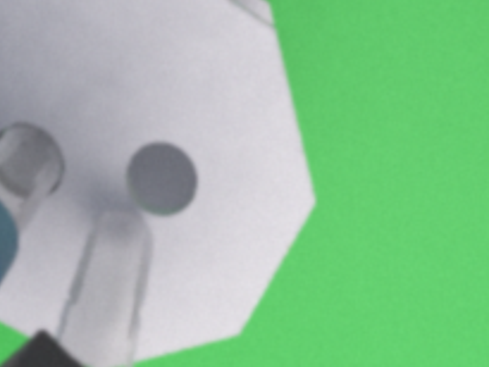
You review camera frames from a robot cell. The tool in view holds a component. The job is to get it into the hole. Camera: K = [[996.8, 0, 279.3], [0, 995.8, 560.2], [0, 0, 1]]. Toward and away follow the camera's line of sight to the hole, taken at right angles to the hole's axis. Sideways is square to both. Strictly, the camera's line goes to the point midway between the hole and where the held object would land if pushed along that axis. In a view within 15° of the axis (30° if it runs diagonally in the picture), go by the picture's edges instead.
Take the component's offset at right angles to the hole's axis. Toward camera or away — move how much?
8.4 mm toward the camera.
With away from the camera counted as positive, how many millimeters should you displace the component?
-8.4 mm
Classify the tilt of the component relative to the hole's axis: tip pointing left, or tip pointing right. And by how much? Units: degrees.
2 degrees left
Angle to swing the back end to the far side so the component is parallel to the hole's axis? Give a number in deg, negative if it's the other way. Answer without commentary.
-2
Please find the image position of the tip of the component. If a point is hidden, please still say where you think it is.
(121, 240)
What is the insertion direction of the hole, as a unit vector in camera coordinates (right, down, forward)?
[-0.03, -0.56, 0.83]
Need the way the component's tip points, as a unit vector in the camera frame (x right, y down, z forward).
[-0.05, -0.59, 0.81]
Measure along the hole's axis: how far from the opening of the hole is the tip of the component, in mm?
Can't tell exactly from nearly end-on: roughly 0 to 14 mm. A side view would settle it.
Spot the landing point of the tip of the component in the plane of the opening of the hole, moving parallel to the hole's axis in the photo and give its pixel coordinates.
(126, 226)
